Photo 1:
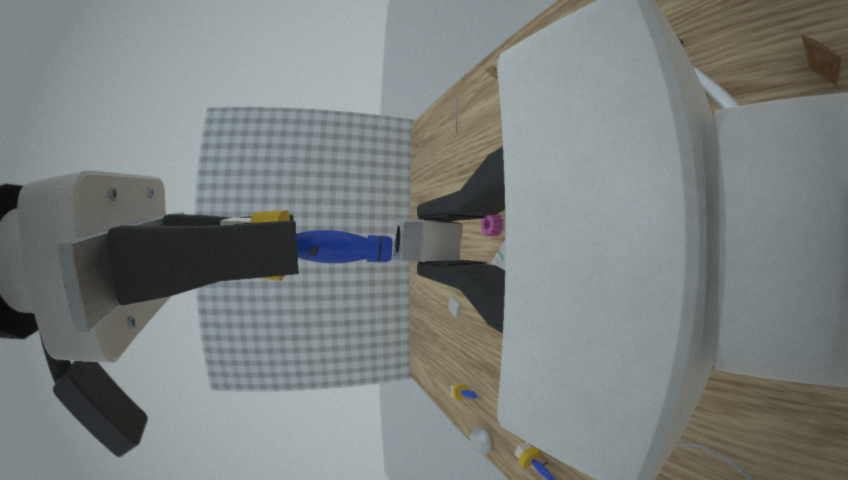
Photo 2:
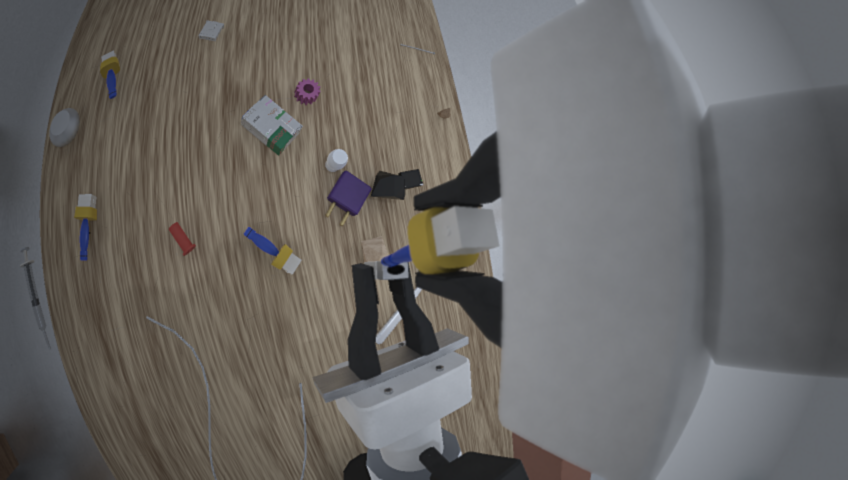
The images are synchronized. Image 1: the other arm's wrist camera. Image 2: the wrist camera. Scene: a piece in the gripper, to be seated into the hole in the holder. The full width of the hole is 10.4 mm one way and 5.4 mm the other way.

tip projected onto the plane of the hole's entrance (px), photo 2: [387, 261]
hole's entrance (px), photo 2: [396, 269]
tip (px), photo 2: [388, 261]
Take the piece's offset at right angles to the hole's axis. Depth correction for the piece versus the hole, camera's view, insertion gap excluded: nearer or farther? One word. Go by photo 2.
farther
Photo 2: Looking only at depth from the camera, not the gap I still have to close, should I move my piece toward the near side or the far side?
Toward the far side.
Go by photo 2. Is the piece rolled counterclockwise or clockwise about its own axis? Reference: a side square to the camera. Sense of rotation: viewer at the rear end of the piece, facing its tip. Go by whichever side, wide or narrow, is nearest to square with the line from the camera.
clockwise
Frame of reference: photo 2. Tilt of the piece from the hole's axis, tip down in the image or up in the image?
down
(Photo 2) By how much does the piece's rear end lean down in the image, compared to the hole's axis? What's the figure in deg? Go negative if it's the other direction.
-8
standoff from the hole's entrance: 0.9 mm
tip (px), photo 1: [391, 249]
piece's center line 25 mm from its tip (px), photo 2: [415, 251]
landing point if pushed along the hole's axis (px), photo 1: [393, 249]
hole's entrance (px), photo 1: [397, 239]
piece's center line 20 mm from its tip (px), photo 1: [338, 247]
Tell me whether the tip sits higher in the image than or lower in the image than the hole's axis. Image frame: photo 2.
higher
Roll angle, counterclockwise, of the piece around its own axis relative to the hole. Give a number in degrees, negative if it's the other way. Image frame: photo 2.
0
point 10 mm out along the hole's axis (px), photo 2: [406, 269]
